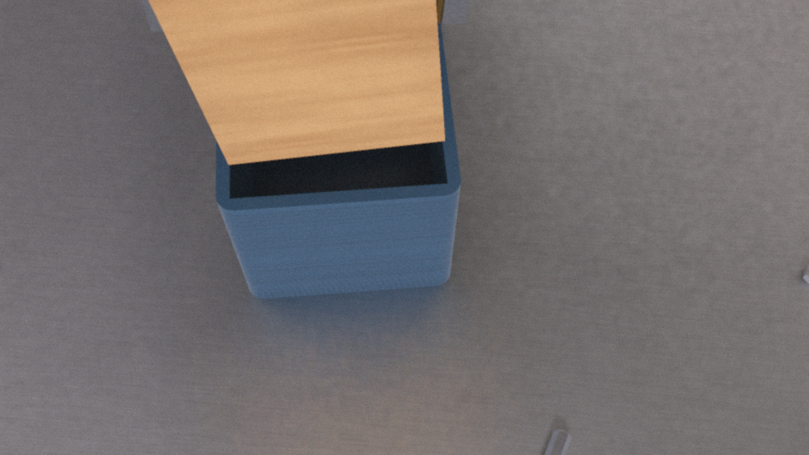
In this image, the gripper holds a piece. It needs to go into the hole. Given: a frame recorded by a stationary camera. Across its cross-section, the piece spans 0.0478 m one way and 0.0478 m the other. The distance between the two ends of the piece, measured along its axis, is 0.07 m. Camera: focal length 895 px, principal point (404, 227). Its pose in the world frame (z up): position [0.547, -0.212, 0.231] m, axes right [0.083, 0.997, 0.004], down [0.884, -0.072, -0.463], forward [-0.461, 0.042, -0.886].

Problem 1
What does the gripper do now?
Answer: Tilt the piece's tail end 4.6° right, pivoting on its leading end. Then slide it straight in.
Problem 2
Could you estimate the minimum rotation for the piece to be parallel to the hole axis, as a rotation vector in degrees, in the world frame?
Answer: [-5, 0, 0]
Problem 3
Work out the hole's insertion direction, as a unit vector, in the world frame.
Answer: [0.00, 0.00, -1.00]
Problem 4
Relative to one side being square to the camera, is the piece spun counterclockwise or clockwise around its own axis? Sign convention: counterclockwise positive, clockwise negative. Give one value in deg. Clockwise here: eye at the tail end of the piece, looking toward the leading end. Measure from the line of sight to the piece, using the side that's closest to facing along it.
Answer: -8.3
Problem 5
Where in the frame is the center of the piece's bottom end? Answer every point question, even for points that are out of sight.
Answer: (331, 67)
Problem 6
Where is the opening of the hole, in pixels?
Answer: (334, 101)
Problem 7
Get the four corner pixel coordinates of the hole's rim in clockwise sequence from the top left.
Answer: (230, 27), (427, 15), (447, 183), (229, 198)
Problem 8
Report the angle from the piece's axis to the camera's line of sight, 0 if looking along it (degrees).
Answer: 38.2°
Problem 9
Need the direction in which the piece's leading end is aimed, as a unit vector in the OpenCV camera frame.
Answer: [0.08, 0.45, 0.89]
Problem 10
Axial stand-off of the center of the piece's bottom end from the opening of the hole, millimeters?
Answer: 13.2 mm
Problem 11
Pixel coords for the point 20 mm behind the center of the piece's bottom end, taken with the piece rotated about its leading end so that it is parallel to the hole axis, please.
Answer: (325, 8)
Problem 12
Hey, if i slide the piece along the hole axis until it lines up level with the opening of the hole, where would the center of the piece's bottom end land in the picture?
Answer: (335, 100)
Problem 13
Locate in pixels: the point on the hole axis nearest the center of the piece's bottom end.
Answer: (330, 68)
